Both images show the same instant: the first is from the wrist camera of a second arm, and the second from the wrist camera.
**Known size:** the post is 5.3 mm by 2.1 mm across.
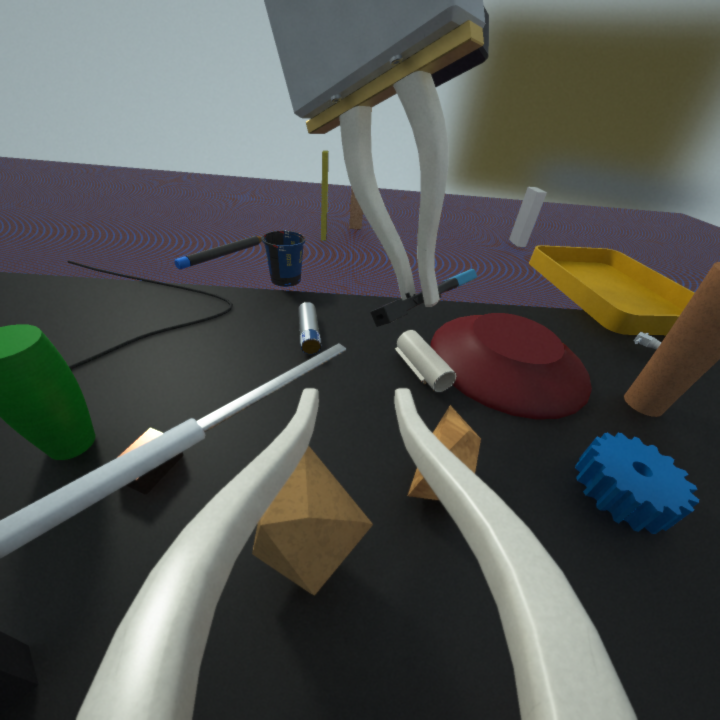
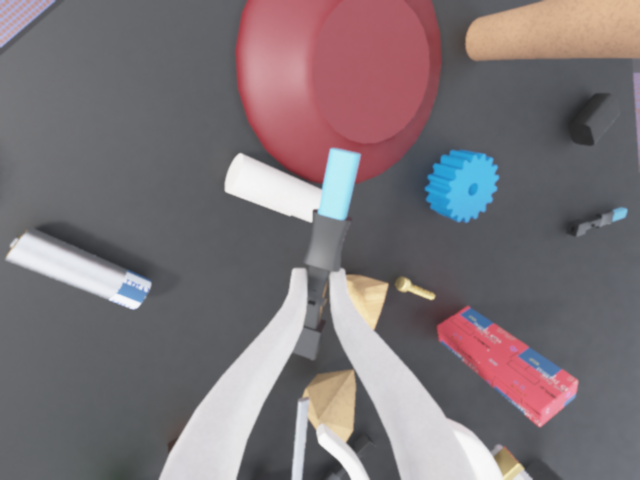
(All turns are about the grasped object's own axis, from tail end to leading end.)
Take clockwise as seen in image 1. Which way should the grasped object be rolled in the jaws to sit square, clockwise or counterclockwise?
clockwise

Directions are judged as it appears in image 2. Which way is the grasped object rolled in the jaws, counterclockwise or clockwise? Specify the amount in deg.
clockwise, 15 degrees

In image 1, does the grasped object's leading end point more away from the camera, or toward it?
toward
